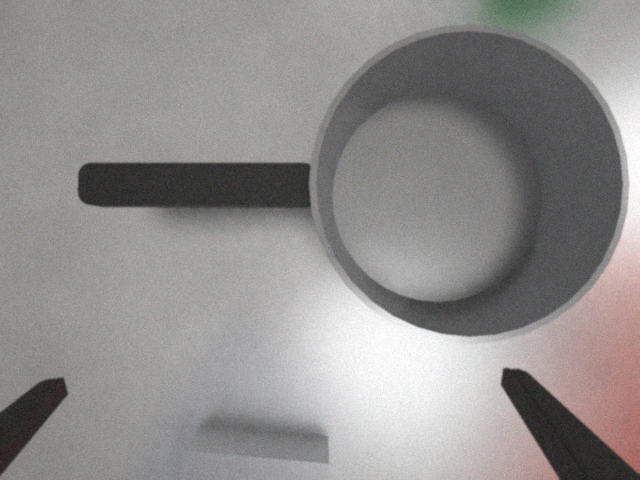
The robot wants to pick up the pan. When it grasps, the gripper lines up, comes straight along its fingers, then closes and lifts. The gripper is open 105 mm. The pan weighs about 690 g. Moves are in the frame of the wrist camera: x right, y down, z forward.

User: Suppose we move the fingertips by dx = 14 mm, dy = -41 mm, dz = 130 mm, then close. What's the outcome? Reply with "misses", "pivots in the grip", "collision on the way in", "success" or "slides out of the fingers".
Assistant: pivots in the grip

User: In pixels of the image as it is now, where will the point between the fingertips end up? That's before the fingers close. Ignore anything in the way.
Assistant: (330, 227)

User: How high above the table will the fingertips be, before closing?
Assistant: 42 mm

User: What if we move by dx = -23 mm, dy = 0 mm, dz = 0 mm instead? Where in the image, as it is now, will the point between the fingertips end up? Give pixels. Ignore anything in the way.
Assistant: (187, 380)

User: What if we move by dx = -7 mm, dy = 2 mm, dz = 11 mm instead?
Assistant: (260, 374)
